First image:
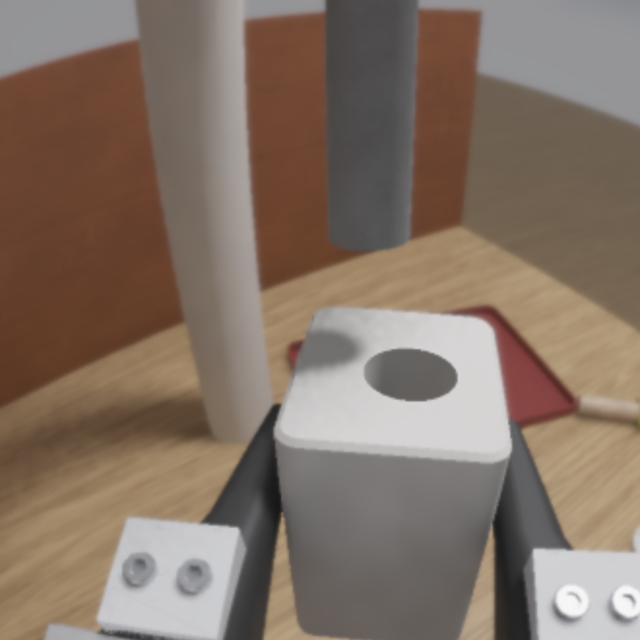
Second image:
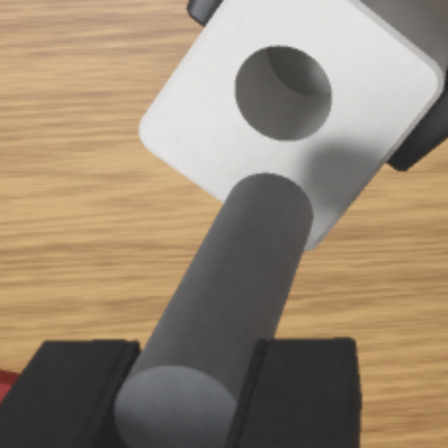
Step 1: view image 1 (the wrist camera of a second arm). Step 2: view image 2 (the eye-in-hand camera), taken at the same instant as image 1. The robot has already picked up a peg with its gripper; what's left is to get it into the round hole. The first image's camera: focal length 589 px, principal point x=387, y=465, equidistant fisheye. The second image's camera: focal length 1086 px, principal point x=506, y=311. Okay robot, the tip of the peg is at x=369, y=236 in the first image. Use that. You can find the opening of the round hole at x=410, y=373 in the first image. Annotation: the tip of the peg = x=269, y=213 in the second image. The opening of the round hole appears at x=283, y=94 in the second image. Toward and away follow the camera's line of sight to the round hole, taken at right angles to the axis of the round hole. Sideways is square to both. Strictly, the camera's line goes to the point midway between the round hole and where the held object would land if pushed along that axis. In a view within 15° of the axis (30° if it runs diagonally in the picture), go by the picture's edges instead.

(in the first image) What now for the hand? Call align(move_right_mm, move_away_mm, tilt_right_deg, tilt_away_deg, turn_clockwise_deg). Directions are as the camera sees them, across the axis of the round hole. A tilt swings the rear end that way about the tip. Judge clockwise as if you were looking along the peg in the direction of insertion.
align(8.1, -10.0, 2, 0, 0)
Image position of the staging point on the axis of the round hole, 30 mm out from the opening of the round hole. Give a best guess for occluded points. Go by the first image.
x=425, y=199
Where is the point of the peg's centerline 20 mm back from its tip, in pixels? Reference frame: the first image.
x=370, y=117
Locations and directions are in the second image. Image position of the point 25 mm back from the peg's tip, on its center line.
x=237, y=287
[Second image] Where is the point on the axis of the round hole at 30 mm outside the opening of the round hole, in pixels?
x=243, y=153
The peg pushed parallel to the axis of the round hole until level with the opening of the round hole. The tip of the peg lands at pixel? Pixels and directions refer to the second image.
x=292, y=170
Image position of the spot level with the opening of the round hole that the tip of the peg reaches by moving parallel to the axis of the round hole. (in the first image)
x=365, y=339
